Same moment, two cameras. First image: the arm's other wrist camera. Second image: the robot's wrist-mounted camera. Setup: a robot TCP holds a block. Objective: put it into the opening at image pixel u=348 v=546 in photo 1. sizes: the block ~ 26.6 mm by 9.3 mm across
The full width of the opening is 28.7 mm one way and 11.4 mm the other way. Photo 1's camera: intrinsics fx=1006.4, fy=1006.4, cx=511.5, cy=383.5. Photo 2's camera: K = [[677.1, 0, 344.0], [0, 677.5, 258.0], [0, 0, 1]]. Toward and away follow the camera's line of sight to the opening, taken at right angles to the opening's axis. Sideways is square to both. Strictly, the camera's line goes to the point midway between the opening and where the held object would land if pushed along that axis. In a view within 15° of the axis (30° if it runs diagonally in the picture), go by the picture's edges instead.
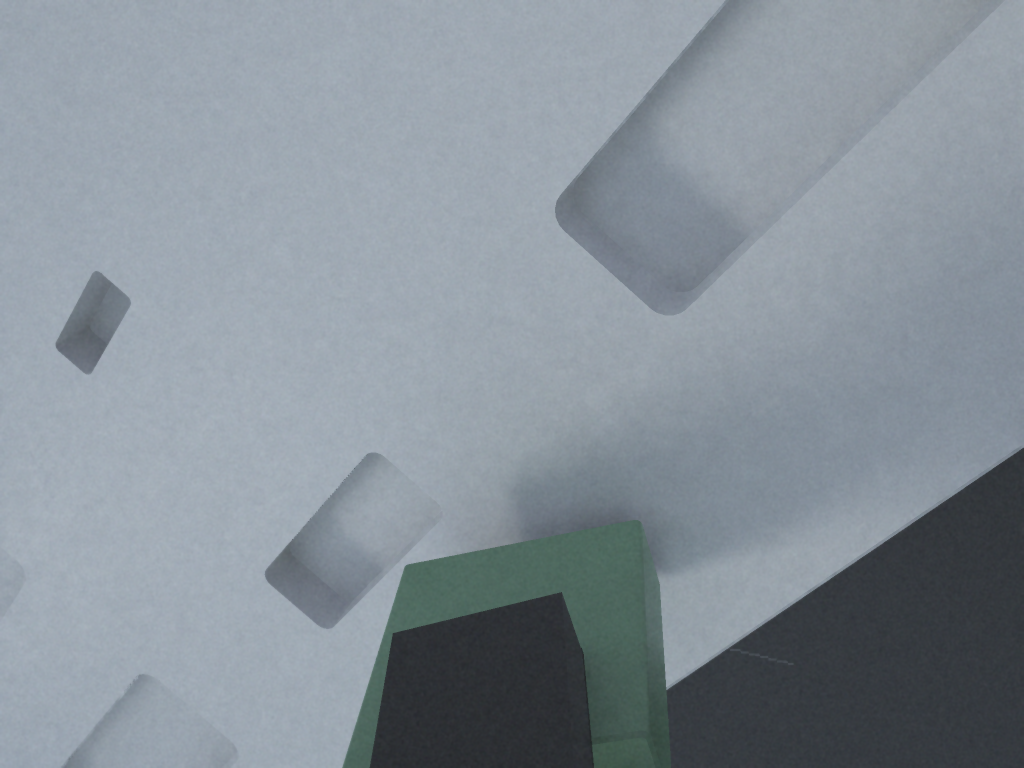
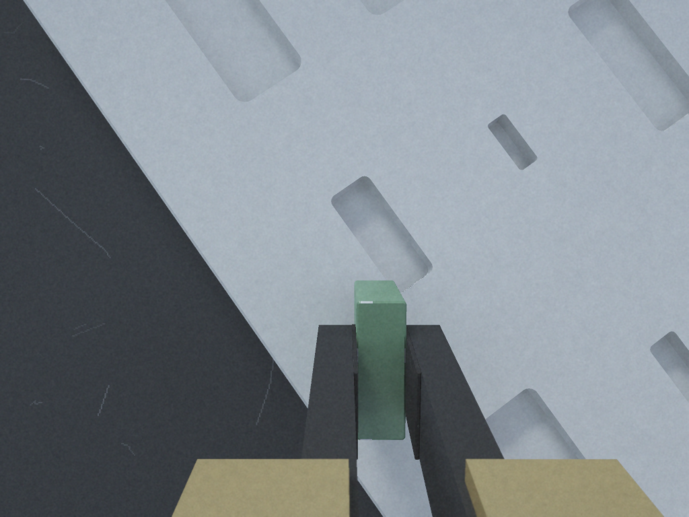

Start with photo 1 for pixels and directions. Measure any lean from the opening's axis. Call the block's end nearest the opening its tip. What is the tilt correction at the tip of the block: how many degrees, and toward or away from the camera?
7° toward the camera
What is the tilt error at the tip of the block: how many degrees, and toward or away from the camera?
7° away from the camera
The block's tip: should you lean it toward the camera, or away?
toward
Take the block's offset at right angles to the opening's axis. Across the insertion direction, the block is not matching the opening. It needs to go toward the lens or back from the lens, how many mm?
Back from the lens, 16 mm.
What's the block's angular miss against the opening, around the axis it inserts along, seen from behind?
35 degrees clockwise
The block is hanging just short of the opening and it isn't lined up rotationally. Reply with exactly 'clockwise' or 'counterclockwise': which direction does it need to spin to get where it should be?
counterclockwise
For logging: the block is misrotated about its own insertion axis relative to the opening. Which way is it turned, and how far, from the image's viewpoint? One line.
clockwise 35 degrees
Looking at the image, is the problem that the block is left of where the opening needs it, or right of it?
It's right of it.
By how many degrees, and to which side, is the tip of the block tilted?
11° to the left
